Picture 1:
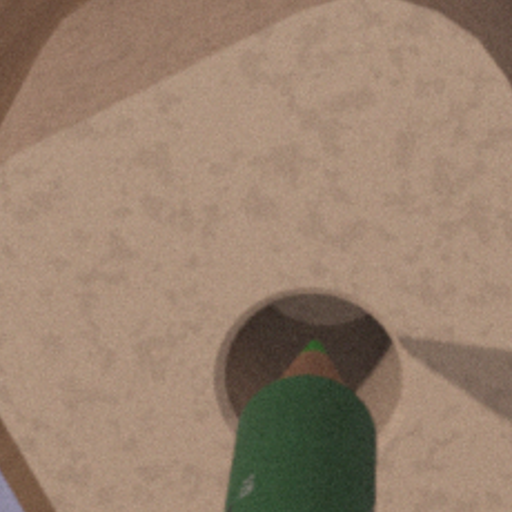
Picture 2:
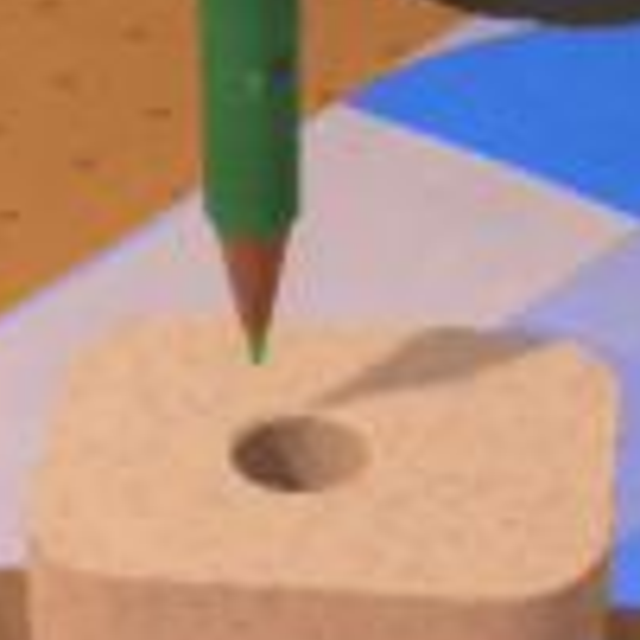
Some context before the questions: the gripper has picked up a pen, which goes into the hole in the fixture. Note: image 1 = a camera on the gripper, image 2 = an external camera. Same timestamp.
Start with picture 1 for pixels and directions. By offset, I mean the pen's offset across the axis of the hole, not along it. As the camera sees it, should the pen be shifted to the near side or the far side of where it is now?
the far side
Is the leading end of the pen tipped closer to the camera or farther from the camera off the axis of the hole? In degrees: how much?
0°
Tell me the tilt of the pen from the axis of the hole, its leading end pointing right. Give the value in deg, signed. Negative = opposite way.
0
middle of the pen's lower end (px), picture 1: (315, 346)
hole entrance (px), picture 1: (312, 380)
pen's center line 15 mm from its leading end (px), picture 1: (308, 421)
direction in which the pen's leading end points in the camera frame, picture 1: [0.03, -0.25, 0.97]
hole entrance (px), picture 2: (302, 448)
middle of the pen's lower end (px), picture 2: (256, 362)
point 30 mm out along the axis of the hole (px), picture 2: (299, 203)
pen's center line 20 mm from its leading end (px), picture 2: (252, 198)
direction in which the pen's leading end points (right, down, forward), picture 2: [0.02, 0.78, 0.62]
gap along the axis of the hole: 8 mm
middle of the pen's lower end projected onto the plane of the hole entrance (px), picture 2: (257, 428)
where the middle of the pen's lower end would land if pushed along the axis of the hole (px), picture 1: (318, 309)
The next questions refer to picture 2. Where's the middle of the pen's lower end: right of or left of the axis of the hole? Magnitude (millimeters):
5 mm left
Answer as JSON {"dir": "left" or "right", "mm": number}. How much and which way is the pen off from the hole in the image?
{"dir": "left", "mm": 5}
